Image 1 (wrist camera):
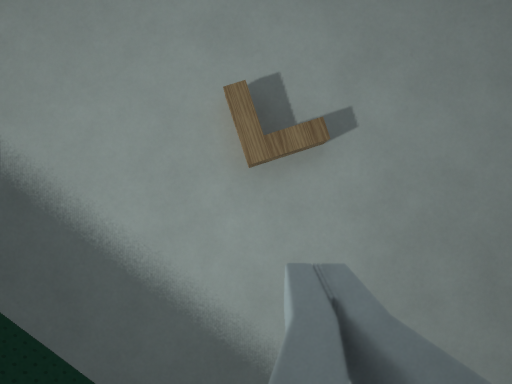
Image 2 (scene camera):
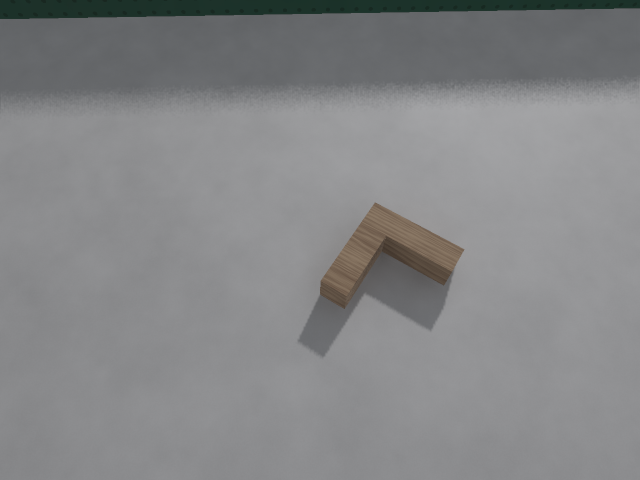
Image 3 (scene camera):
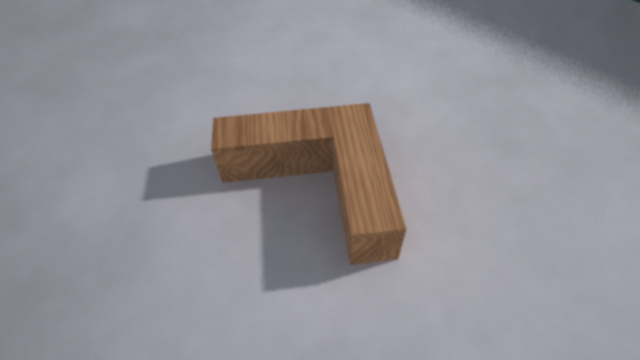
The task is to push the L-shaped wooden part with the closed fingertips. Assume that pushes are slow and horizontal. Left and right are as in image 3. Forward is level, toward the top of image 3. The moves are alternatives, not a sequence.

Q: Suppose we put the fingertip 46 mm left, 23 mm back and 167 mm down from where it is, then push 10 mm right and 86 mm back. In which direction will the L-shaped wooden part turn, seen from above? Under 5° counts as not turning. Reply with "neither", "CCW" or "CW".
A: CCW

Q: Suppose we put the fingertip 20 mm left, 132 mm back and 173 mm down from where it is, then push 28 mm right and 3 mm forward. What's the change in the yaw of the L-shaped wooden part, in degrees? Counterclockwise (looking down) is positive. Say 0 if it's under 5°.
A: 27

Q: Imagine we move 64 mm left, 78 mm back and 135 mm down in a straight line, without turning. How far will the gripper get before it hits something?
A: All the way
